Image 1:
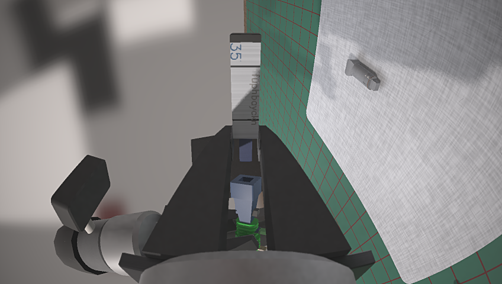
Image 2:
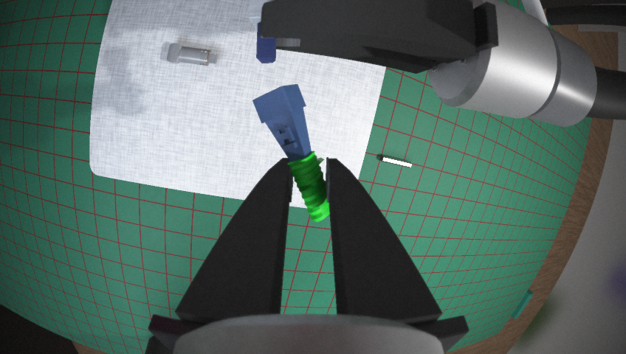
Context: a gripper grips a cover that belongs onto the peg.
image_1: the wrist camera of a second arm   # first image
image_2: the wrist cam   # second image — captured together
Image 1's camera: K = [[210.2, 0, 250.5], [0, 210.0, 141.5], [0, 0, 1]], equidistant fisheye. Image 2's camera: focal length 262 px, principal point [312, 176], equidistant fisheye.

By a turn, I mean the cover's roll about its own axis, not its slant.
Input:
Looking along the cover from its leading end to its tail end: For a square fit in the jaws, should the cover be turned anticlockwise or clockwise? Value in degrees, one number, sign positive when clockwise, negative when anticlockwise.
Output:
-23
